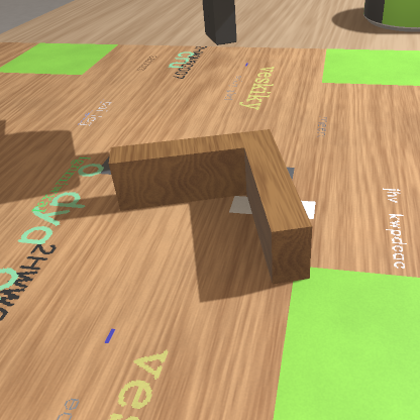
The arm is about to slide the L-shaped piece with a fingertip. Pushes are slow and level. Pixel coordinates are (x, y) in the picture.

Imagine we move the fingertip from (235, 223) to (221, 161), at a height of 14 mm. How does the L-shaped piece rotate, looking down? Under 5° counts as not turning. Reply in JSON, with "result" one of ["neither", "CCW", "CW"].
{"result": "neither"}
